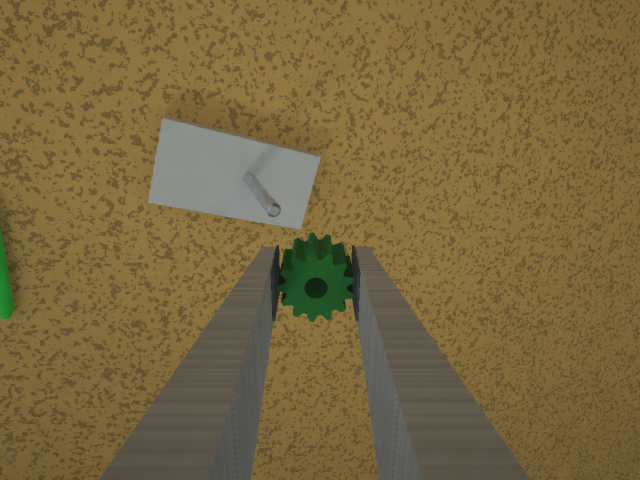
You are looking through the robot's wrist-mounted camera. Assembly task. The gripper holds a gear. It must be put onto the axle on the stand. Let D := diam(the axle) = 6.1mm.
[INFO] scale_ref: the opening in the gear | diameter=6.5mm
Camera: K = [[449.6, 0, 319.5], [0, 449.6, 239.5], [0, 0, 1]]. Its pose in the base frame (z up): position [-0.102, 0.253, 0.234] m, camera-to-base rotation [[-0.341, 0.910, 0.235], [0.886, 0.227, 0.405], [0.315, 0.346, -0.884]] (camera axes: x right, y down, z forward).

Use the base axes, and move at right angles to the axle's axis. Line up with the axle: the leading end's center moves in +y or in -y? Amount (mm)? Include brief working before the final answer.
Move right ≈ -1.1 mm, along [-0.36, 0.93, 0.00]
Move down in the image ≈ -2.0 mm, along [0.93, 0.36, 0.00]
y: -1.1 × 0.93 + -2.0 × 0.36 = -1.7 mm
Answer: 1.7 mm -y
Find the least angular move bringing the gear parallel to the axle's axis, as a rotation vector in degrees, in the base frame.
[-17, -6, 0]
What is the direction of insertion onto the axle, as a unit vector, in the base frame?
[0.00, 0.00, -1.00]
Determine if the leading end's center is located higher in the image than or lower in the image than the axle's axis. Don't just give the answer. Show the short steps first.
Leading end at [316, 265], axle at [274, 210]
Gap along the axis ≈ 52.3 mm
Pushed straight on, it lands at [277, 215]
Its miss has a component of 4.7 px down in the image
Scale that way ≈ 2.31 px/mm
Offset = 4.7 / 2.31 = 2.0 mm
Answer: Lower
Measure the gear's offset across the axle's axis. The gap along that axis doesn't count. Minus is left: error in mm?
1.1 mm
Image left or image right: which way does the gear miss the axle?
Image right
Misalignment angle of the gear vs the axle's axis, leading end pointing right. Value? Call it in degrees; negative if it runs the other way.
18
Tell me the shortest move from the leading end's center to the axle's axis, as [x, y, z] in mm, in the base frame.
[-1.5, -1.8, 0.0]
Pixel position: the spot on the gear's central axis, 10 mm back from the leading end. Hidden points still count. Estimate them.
[316, 279]
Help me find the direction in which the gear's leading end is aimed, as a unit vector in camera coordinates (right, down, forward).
[-0.01, -0.36, 0.93]
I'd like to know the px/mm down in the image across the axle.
2.3
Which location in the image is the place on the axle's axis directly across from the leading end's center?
[312, 259]
